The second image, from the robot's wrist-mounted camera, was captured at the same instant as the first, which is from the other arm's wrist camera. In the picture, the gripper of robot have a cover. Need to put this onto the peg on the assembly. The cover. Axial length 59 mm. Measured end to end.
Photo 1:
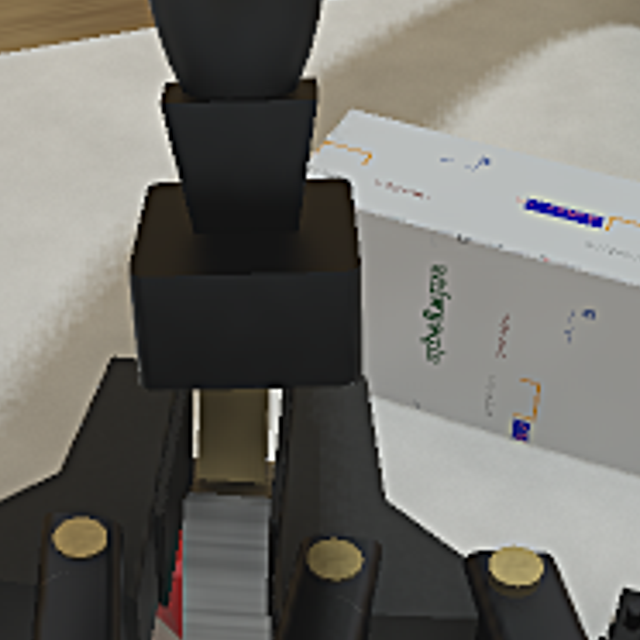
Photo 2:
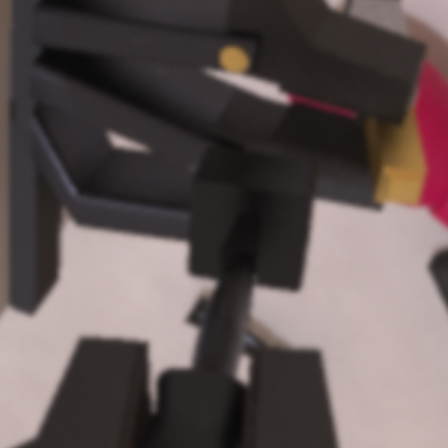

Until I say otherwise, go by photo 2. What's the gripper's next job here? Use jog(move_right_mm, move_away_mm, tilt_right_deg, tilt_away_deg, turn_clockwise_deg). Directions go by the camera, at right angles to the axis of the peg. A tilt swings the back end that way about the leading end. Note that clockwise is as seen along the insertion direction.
jog(21.8, 2.0, 7, 6, 3)
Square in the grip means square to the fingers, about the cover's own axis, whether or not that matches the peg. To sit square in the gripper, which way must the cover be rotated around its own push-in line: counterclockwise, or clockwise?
It must be rotated counterclockwise, by 3 degrees.
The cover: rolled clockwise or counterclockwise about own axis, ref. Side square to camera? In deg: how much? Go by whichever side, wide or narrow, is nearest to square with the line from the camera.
counterclockwise, 8°
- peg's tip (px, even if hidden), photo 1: [240, 268]
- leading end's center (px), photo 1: [253, 334]
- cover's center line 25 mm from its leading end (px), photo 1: [237, 44]
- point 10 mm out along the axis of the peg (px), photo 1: [244, 170]
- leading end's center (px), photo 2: [257, 200]
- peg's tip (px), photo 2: [401, 192]
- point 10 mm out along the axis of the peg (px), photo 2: [407, 233]
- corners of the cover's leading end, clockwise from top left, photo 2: [204, 143], [320, 159], [308, 254], [198, 238]
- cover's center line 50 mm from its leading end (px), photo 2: [197, 431]
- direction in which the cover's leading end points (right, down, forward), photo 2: [0.11, -0.39, 0.92]
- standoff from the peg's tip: 0.2 cm
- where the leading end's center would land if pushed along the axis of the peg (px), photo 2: [257, 192]
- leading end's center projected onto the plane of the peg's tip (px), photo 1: [252, 356]
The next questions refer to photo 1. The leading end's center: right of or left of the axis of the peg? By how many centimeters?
right, 0.1 cm
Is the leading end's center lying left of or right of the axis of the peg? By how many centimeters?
right, 0.1 cm
